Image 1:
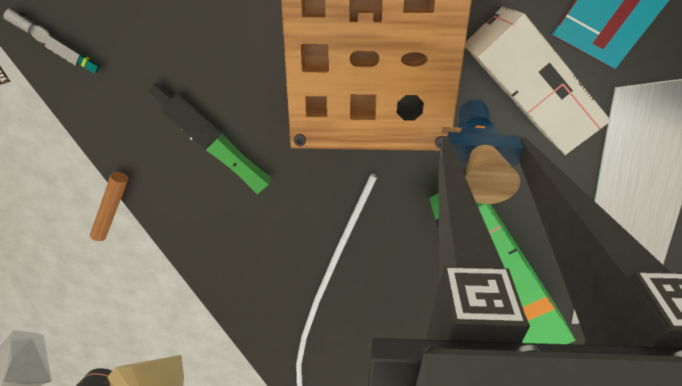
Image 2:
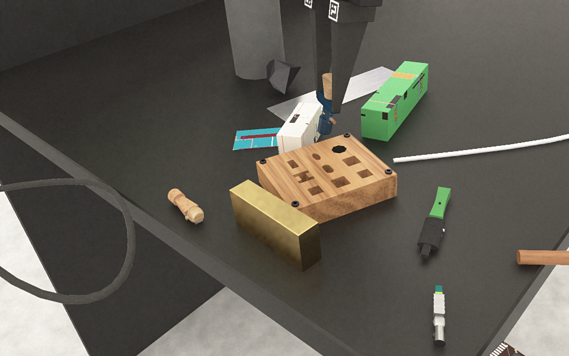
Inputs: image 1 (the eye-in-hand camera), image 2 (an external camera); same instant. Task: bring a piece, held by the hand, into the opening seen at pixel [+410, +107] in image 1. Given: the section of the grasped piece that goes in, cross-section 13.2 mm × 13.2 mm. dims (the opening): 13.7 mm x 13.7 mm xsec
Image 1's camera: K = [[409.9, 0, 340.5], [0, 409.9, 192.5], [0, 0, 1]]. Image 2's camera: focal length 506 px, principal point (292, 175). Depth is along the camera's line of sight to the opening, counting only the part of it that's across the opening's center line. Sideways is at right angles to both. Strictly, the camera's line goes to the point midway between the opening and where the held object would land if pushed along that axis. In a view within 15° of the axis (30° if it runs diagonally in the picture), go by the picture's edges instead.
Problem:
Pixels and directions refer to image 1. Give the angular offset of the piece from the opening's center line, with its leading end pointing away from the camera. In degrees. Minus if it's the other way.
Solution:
-7
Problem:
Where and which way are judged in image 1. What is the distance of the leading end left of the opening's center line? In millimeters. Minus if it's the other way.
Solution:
-26.3
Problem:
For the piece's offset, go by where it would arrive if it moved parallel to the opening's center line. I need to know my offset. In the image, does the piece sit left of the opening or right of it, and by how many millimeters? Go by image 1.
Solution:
Right of it, 26.3 mm
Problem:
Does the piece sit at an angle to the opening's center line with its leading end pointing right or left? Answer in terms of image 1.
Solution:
Right
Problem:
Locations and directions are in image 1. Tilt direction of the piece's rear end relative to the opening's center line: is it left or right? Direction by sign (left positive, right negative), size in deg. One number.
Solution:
10
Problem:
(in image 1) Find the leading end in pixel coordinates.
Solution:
(473, 111)
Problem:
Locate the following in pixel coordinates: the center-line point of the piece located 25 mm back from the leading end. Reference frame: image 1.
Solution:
(479, 138)
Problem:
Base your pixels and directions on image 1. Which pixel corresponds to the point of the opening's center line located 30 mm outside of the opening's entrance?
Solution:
(417, 128)
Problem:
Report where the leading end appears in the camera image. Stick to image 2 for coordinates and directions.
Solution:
(324, 131)
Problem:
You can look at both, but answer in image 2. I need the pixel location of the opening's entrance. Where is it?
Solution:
(339, 149)
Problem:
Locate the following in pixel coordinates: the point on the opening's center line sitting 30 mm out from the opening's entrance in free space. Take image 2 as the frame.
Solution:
(337, 121)
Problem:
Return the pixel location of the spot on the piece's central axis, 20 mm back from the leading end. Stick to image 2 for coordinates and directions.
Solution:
(327, 114)
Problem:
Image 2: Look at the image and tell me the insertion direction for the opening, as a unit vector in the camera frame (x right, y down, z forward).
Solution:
[0.10, 0.82, 0.56]
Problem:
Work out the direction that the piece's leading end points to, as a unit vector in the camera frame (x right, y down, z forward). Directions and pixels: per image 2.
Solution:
[-0.11, 0.82, 0.56]
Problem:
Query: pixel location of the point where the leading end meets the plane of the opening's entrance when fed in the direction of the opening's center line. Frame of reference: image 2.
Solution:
(324, 135)
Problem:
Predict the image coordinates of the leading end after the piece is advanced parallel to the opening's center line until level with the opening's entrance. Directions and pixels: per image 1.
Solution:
(471, 108)
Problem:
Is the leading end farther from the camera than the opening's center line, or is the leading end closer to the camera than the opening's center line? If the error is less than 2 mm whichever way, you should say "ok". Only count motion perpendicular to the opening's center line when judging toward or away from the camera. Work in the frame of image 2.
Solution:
Farther
